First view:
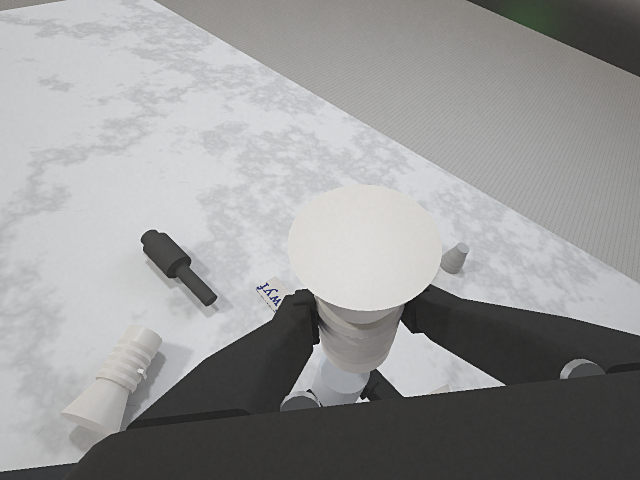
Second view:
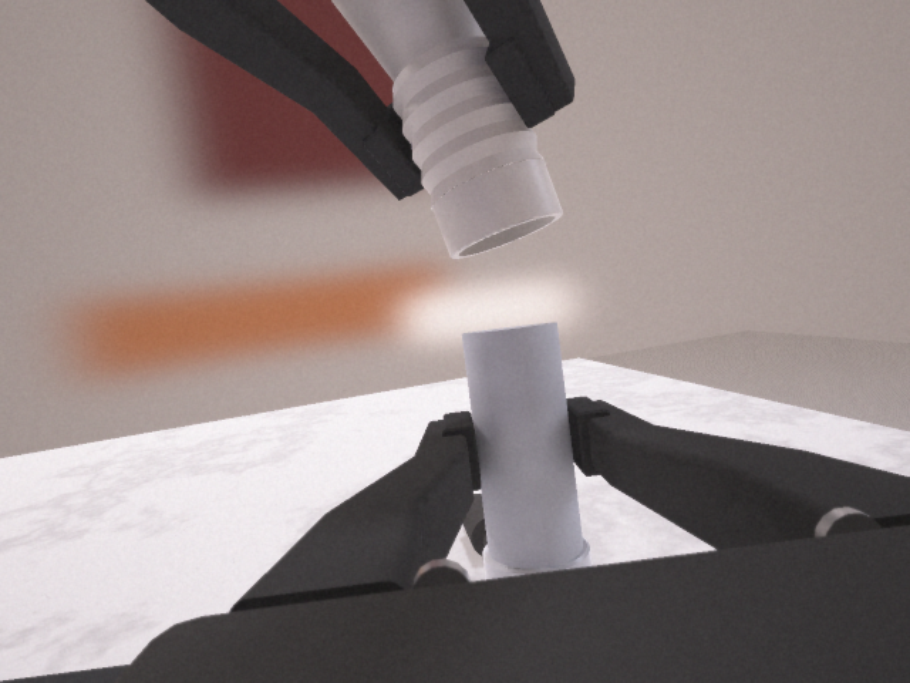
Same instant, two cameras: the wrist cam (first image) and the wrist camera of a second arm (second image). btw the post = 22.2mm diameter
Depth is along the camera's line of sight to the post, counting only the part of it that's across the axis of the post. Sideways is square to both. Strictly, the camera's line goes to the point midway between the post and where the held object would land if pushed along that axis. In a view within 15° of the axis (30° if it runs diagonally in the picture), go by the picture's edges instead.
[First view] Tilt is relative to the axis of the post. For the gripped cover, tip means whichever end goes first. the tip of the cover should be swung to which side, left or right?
left

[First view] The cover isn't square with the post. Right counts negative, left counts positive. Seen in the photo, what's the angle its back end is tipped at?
7°

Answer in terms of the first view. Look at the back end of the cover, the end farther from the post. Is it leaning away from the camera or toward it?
Toward it

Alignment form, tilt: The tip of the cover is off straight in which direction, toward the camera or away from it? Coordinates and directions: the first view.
The tip is off straight by 12° away from the camera.

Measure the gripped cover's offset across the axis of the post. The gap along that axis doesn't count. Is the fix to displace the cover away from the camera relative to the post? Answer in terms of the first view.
No

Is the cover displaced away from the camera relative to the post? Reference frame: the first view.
Yes

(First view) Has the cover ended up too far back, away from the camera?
Yes
